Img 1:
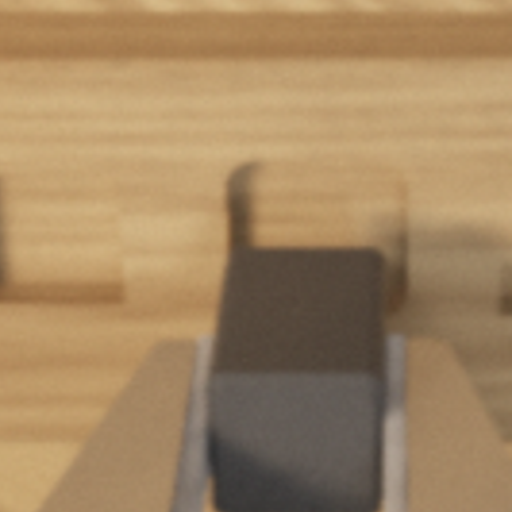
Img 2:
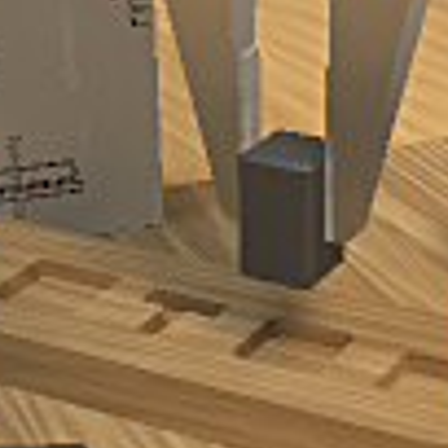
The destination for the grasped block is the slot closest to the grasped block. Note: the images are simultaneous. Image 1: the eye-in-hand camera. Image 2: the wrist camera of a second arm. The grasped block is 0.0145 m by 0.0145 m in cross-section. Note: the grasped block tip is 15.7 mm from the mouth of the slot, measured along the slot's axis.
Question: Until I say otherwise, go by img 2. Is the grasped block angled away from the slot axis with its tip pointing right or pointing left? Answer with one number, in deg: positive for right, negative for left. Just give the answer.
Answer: 0
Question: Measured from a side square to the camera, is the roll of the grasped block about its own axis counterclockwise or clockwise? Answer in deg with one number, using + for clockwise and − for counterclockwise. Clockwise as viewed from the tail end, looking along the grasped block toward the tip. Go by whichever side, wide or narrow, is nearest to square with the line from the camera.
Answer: 27
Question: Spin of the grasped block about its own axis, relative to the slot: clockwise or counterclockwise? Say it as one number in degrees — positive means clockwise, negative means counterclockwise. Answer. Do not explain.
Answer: 0
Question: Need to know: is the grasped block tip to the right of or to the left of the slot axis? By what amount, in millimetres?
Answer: left, 0.2 mm
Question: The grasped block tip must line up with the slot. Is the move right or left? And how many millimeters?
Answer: right, 0.2 mm
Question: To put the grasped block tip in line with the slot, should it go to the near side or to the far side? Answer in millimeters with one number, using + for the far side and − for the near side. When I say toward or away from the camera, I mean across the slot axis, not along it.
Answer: 1.3
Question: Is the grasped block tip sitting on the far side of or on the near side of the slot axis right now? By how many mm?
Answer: near side, 1.3 mm
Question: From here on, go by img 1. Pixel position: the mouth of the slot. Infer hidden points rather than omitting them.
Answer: x=317, y=241
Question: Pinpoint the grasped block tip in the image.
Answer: x=307, y=310
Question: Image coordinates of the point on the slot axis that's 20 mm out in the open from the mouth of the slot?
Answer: x=310, y=347
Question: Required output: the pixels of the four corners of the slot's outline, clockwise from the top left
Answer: x=224, y=160, x=407, y=160, x=407, y=318, x=230, y=318
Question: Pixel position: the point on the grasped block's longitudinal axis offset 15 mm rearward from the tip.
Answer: x=299, y=399
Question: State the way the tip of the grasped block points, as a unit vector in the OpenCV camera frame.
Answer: [0.01, -0.50, 0.86]
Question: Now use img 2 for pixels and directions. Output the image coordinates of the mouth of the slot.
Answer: x=293, y=344
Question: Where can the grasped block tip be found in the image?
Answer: x=292, y=269
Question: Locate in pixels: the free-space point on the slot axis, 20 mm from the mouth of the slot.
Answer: x=293, y=244
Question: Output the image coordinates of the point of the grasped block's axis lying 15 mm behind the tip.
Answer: x=292, y=191
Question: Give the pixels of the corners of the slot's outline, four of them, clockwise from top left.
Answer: x=227, y=354, x=273, y=314, x=358, y=334, x=315, y=376
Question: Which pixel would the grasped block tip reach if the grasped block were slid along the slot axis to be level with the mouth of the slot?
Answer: x=292, y=348
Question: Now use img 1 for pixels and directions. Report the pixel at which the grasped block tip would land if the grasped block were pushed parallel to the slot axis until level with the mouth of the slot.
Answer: x=313, y=230
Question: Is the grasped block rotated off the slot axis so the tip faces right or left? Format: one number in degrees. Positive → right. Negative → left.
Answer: 0
